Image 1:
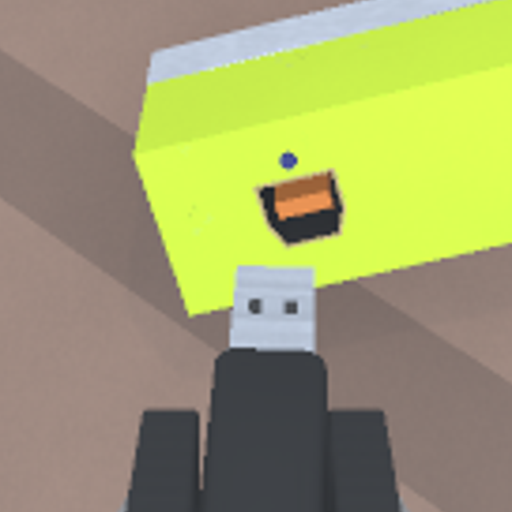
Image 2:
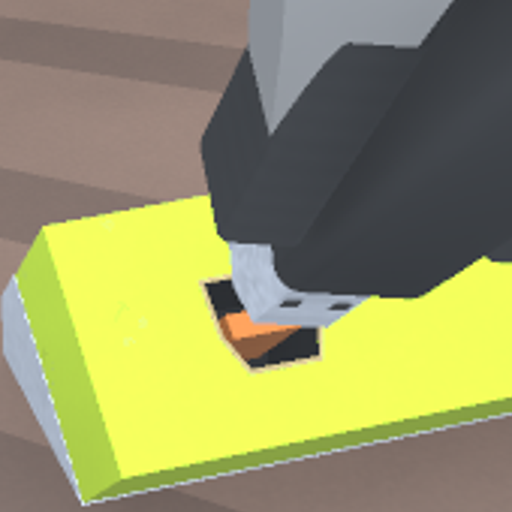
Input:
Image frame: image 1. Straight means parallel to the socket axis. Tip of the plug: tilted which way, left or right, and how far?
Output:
2° to the right
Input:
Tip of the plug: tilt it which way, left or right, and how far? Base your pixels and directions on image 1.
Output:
2° to the left
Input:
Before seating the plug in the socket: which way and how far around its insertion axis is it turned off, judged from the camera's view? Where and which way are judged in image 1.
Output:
clockwise 16°
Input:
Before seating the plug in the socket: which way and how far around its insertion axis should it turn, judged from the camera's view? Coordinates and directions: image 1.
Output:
counterclockwise 16°
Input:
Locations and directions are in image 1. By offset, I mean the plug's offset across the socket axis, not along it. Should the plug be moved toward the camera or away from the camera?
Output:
toward the camera
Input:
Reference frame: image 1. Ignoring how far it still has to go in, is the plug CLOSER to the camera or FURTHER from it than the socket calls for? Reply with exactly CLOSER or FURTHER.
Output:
FURTHER
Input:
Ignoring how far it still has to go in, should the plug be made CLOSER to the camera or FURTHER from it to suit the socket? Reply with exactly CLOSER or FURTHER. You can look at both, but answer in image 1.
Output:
CLOSER
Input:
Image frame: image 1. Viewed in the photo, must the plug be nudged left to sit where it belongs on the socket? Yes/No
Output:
No
